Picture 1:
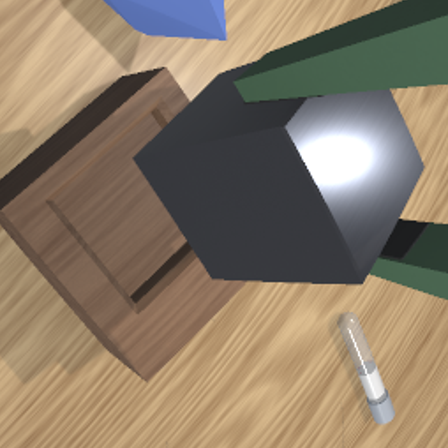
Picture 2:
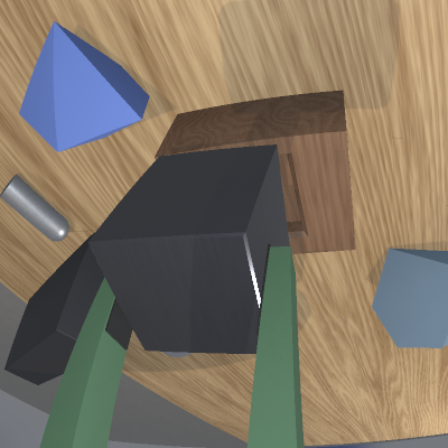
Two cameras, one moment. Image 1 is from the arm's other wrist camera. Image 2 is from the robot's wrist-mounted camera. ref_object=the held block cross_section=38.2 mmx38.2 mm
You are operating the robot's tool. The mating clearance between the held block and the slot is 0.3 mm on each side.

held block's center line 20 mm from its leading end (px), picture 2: (210, 238)
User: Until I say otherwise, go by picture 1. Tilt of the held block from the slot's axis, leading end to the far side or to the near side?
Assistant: near side
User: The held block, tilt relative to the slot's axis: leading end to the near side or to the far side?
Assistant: near side
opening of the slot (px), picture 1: (150, 207)
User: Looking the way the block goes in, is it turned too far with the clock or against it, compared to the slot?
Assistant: With it
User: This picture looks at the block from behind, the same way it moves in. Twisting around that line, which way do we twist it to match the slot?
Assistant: Counterclockwise.
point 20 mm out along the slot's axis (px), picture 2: (237, 244)
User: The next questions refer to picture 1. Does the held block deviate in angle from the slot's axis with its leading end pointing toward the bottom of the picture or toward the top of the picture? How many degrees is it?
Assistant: 10° down
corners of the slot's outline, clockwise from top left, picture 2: (180, 172), (286, 157), (303, 234), (213, 242)
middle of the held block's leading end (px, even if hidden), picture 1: (215, 173)
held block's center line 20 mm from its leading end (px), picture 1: (272, 165)
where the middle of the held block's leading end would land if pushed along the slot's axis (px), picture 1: (187, 170)
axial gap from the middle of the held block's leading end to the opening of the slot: 14.6 mm
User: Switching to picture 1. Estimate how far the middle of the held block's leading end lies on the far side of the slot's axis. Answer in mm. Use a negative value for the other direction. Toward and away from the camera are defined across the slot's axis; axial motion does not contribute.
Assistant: 9.7
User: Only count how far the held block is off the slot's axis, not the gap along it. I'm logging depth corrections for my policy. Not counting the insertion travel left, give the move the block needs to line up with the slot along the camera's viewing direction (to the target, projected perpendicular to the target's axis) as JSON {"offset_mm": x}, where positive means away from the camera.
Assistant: {"offset_mm": -9.7}
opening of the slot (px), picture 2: (245, 204)
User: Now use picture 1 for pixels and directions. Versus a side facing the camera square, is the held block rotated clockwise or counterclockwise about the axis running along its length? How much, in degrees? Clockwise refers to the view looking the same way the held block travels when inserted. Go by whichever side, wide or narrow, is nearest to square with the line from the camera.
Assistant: 31° counterclockwise
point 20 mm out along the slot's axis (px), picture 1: (187, 216)
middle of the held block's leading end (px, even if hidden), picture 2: (226, 202)
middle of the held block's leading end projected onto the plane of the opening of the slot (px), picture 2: (233, 174)
